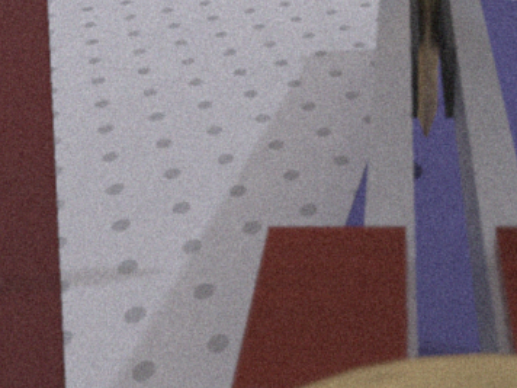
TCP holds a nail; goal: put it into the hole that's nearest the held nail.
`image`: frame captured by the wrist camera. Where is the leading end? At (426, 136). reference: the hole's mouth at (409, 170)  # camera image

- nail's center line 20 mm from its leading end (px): (427, 61)
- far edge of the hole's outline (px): (409, 161)
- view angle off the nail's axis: 55.7°
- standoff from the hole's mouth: 0.0097 m
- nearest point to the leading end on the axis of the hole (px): (409, 137)
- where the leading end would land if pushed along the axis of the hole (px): (425, 170)
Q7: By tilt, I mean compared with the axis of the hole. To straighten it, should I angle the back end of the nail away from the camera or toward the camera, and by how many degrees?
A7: Toward the camera, 2.3 degrees
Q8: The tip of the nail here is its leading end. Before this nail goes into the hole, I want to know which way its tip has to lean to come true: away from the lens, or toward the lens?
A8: Away from the lens
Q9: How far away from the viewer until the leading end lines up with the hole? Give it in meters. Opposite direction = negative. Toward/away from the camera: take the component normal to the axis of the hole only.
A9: -0.0004
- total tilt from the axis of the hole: 2.3°
